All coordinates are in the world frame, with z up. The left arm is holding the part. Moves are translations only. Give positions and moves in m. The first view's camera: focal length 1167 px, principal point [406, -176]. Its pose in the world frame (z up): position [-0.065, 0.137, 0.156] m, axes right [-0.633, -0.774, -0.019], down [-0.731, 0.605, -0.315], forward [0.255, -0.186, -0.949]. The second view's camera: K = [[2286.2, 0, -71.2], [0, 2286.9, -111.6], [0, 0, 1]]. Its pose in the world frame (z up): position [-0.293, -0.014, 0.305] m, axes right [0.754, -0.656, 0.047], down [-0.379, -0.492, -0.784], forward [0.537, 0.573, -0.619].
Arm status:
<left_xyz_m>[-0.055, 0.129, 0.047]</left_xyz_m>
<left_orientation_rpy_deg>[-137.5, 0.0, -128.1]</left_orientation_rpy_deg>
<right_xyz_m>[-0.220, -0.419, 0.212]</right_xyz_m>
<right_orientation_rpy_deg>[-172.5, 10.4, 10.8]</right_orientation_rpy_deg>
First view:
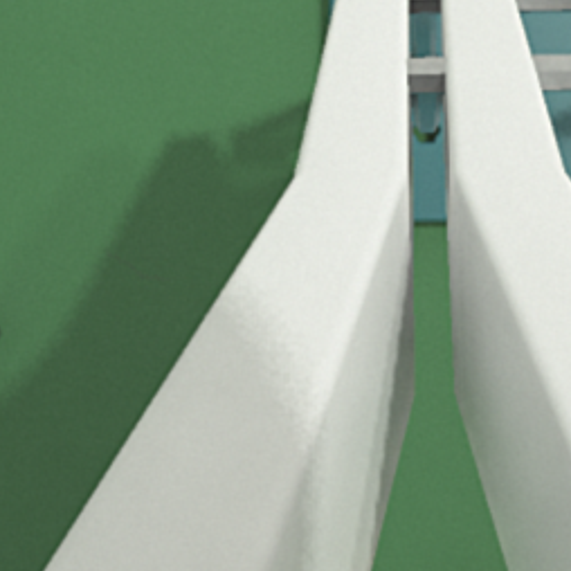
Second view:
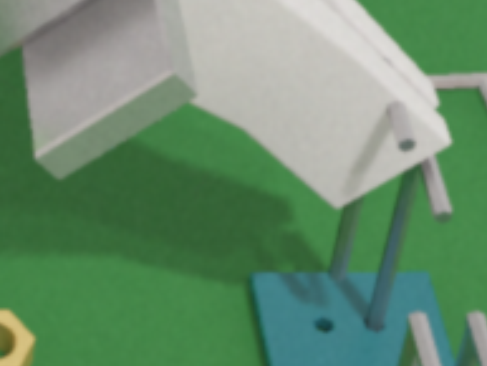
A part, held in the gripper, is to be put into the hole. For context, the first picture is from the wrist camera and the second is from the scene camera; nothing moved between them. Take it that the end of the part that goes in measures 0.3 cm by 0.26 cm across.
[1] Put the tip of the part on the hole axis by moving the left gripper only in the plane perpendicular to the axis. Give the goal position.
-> [-0.055, 0.129, 0.047]
